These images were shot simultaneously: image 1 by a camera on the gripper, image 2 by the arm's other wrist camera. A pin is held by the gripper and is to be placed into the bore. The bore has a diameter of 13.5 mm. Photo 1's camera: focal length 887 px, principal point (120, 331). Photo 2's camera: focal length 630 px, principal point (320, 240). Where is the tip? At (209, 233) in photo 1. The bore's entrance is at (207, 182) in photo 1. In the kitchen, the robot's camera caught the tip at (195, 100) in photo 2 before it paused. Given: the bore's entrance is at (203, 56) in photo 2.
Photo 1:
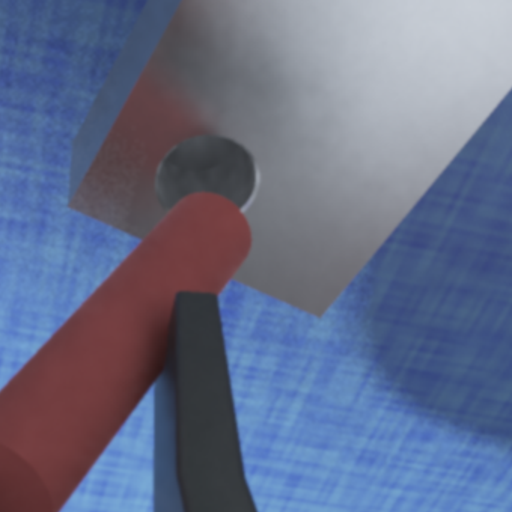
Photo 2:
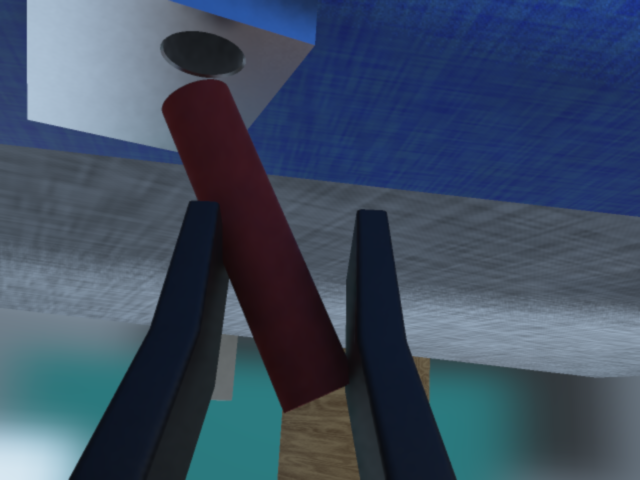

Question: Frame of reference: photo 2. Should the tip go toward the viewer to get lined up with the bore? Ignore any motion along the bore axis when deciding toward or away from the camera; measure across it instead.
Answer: No

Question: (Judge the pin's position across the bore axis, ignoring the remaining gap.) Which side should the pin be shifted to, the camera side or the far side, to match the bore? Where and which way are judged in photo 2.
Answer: The far side, 2.1 mm.

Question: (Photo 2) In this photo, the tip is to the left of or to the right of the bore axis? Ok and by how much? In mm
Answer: Left, 0.3 mm

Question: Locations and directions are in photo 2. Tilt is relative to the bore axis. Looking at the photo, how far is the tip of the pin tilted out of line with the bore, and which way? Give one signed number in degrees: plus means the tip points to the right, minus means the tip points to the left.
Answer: -26.2°

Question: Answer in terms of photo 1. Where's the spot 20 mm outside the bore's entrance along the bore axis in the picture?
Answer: (221, 264)

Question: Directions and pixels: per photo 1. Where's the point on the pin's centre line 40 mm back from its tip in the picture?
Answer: (58, 413)

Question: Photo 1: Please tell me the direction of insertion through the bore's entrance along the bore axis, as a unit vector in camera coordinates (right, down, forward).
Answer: [-0.01, -0.62, 0.78]

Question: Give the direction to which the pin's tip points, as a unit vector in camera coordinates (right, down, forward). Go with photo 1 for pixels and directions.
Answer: [0.44, -0.52, 0.73]

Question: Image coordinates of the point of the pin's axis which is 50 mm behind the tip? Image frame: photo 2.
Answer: (317, 389)

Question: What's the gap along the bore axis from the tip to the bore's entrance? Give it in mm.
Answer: 9.6 mm

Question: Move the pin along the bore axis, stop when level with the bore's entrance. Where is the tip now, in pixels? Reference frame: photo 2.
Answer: (202, 49)

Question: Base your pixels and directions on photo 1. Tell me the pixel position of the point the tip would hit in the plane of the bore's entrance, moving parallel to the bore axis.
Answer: (203, 196)

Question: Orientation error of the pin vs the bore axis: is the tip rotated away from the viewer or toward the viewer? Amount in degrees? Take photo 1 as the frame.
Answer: Away, 8.6 degrees

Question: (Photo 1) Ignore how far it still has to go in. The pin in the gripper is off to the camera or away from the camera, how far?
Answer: Away from the camera, 2.0 mm.
